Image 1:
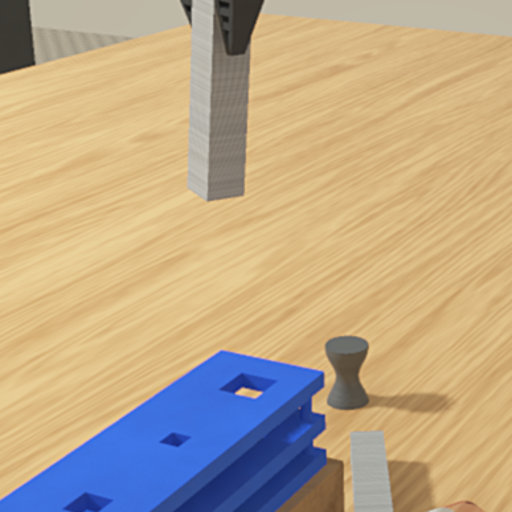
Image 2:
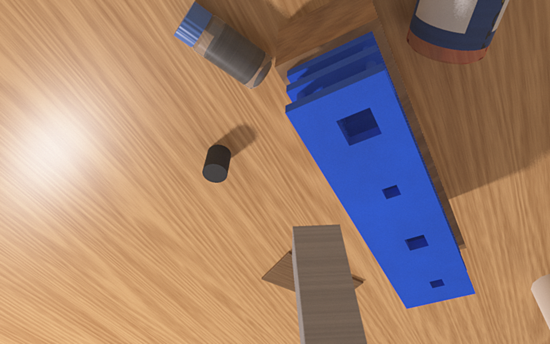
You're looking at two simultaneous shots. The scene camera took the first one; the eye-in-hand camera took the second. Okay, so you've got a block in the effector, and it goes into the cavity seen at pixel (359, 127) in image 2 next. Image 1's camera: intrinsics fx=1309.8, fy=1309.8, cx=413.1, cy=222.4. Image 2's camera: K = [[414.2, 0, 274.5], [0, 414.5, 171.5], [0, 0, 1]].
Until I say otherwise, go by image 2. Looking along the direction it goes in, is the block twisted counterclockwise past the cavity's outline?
No.
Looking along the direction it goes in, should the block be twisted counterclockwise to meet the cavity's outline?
Yes.
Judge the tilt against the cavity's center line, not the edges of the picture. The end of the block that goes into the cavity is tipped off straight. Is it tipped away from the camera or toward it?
away
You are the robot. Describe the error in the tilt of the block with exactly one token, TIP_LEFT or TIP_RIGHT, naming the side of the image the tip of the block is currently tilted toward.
TIP_LEFT
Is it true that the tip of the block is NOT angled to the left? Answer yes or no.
no
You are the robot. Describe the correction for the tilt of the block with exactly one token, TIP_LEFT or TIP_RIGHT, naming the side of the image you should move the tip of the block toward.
TIP_RIGHT
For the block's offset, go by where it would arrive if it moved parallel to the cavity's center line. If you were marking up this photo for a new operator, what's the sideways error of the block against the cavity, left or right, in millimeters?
Left, 21.8 mm
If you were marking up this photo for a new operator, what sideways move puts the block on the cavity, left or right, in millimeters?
Right, 21.8 mm
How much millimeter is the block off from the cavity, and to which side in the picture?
21.8 mm to the left
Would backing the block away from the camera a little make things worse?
No
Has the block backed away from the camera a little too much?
No
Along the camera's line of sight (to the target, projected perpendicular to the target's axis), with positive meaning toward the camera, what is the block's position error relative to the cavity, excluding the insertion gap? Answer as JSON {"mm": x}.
{"mm": 6.3}
